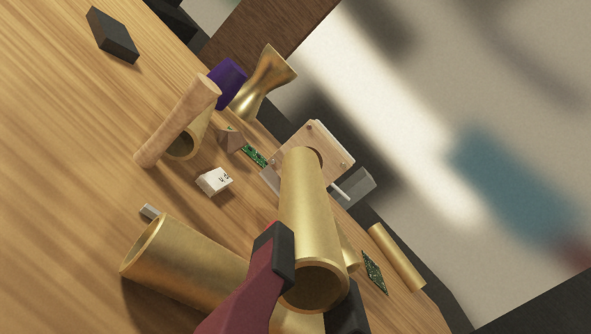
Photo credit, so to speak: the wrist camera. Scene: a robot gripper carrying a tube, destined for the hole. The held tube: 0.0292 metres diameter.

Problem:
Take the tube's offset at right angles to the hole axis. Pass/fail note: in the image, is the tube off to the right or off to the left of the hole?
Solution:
Off to the right

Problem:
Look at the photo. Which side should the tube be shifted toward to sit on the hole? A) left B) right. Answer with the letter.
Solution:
A

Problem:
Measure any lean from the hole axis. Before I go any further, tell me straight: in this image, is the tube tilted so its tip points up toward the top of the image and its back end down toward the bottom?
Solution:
Yes

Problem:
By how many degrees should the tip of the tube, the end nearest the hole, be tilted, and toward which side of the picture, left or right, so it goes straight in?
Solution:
14° to the right

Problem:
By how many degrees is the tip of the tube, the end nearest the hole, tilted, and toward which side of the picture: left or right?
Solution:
14° to the left

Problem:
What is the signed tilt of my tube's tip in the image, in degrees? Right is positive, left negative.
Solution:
-14°

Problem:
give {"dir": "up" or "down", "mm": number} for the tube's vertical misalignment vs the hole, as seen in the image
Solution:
{"dir": "up", "mm": 3.7}

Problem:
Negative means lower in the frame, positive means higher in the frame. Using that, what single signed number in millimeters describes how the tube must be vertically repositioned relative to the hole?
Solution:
-3.7 mm
